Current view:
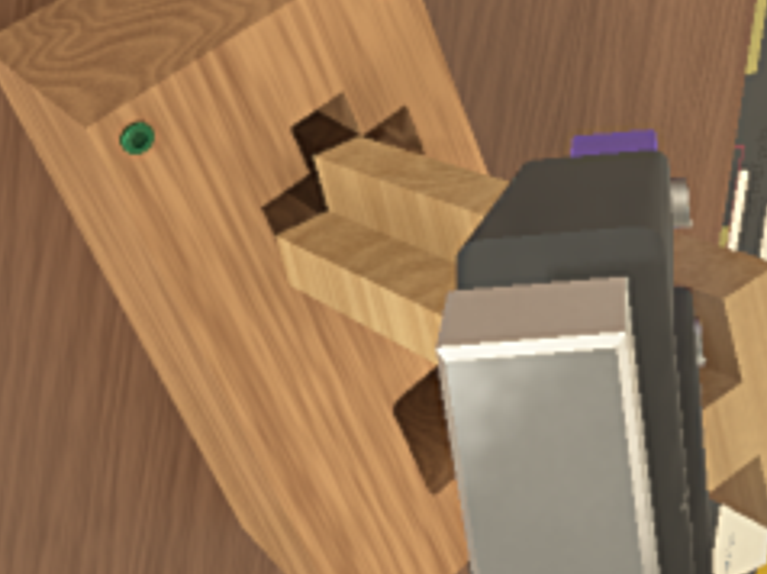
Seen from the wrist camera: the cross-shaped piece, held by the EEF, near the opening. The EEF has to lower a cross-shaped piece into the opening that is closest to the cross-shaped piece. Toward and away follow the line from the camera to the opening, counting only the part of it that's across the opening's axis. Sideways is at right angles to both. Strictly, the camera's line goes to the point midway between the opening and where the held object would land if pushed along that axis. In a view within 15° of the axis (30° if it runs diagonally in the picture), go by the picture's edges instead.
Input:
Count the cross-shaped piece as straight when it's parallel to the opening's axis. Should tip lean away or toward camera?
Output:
toward
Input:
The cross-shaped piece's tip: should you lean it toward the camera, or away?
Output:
toward
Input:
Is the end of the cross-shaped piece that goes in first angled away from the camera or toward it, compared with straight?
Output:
away
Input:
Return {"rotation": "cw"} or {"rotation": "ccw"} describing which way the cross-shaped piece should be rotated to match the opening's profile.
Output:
{"rotation": "ccw"}
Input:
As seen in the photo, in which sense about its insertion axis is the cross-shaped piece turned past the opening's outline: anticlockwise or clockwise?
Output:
clockwise
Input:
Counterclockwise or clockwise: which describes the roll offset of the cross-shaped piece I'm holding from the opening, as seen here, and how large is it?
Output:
Clockwise, 12°.
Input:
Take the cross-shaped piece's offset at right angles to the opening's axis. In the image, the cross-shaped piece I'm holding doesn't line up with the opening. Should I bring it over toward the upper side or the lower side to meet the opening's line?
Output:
upper
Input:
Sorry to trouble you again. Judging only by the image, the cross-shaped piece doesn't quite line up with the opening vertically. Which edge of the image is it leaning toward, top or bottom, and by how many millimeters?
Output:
Bottom, 4.9 mm
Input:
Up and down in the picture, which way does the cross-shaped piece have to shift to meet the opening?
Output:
Up
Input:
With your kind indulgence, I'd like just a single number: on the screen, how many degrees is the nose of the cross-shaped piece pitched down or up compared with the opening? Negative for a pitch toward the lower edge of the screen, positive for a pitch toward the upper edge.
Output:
-5°
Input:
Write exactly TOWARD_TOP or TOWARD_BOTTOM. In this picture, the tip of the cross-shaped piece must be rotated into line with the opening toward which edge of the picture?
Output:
TOWARD_TOP
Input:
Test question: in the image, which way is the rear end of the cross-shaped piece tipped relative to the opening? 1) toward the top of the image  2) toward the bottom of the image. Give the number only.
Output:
1
